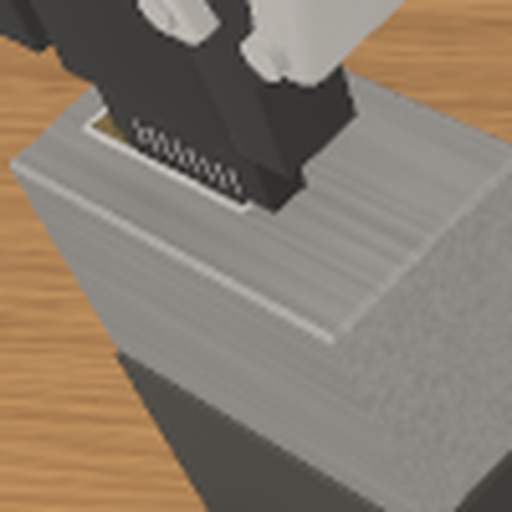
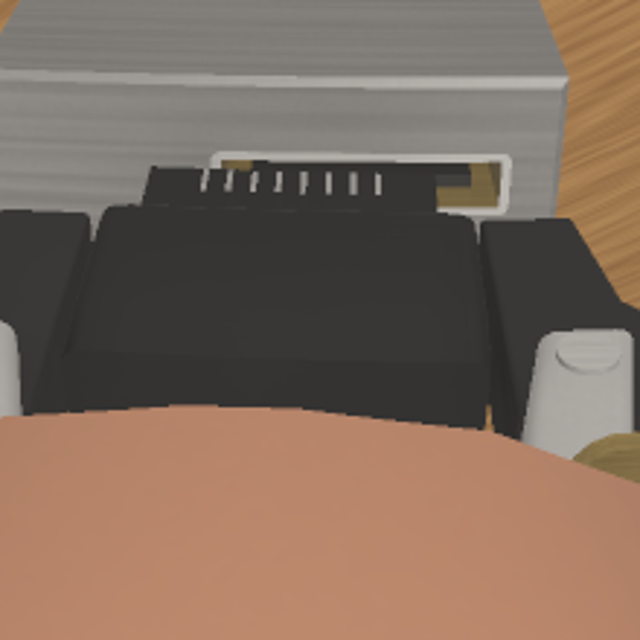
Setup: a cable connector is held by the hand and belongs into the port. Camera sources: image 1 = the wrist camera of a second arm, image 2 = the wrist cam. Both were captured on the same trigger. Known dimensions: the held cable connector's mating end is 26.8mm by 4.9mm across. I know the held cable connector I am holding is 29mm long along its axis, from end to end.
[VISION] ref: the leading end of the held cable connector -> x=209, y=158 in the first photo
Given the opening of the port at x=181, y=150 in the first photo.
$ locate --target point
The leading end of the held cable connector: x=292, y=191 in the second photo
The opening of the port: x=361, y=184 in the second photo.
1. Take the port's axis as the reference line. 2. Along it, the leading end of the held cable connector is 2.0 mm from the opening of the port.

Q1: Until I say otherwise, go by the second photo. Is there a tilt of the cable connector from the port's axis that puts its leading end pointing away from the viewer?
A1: no
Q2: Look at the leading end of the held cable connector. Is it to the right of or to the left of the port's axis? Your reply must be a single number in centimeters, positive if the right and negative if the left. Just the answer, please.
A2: -0.66
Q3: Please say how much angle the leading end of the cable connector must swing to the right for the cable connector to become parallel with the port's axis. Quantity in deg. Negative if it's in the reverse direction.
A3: -1.2
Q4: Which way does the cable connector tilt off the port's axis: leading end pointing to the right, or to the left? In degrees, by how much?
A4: right, 1.2°
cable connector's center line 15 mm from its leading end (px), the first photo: x=163, y=49
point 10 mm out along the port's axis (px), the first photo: x=146, y=82
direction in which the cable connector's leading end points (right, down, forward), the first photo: [0.31, 0.57, 0.76]
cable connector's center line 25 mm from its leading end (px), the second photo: x=277, y=363
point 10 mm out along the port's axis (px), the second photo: x=363, y=240
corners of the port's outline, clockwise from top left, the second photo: x=220, y=159, x=502, y=161, x=498, y=207, x=221, y=205
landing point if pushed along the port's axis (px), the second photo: x=293, y=180
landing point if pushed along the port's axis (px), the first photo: x=216, y=171
